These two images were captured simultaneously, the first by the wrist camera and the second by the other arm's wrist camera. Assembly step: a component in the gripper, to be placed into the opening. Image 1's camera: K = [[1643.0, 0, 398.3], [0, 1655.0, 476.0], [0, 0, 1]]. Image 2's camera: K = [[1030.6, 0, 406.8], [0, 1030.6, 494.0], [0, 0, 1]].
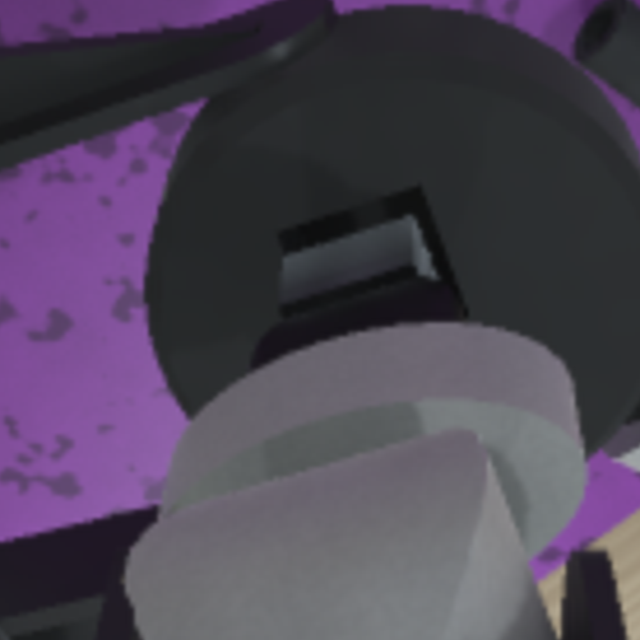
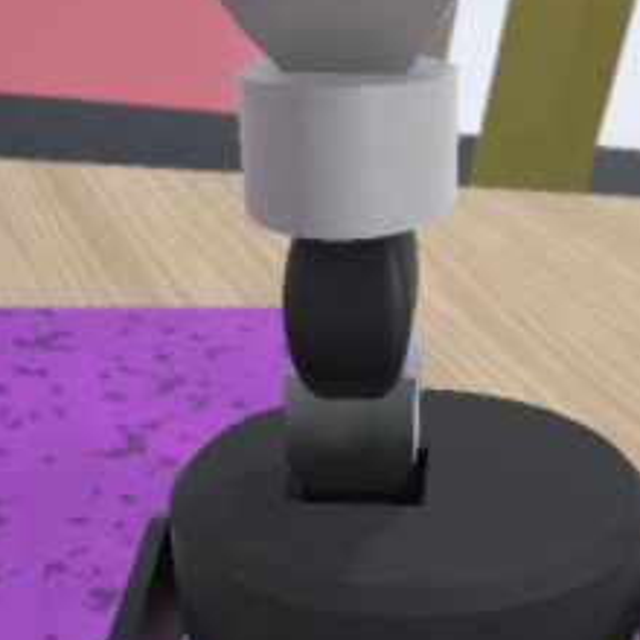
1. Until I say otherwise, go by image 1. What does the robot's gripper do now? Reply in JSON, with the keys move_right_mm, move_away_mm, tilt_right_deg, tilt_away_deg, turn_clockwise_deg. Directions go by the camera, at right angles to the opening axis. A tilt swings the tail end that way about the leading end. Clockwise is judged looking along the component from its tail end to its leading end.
{"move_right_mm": 0.2, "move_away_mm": 0.0, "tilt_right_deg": 0, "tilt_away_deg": 0, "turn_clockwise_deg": 0}

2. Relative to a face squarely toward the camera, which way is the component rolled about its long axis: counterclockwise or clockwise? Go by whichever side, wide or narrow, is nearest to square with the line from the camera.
counterclockwise

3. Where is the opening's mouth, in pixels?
[374, 274]

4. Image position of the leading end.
[372, 275]

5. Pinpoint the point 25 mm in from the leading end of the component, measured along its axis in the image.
[368, 396]

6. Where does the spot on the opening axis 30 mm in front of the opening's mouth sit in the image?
[371, 423]

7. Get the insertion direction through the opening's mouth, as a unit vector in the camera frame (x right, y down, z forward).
[0.00, -0.56, 0.83]

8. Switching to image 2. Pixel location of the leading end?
[357, 472]

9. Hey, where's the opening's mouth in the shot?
[358, 472]

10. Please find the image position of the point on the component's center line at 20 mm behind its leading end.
[355, 311]

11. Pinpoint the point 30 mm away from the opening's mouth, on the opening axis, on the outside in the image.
[354, 222]

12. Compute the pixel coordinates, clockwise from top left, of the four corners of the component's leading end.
[322, 453], [402, 456], [396, 492], [310, 489]

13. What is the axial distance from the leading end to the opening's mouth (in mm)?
0.2 mm

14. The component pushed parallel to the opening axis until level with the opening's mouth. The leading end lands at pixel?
[357, 473]

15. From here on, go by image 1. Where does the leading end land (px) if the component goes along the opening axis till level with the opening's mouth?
[372, 275]
